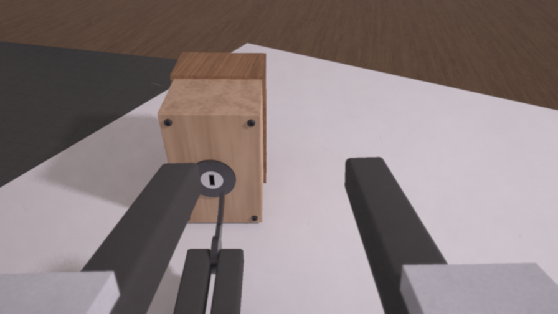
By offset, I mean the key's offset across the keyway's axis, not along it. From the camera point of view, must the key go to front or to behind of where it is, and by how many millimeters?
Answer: To behind, 2.4 mm

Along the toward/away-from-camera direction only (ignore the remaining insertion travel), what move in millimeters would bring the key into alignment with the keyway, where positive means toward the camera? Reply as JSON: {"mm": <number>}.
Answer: {"mm": -2.4}

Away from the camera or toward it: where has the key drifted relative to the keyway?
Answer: Toward it

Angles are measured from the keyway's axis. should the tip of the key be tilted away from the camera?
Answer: yes

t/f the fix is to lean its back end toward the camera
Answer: true

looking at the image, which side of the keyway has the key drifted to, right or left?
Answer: right

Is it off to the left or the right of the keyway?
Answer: right

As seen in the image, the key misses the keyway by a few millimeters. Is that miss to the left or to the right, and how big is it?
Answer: To the right, 7.9 mm

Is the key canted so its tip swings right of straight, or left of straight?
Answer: Left
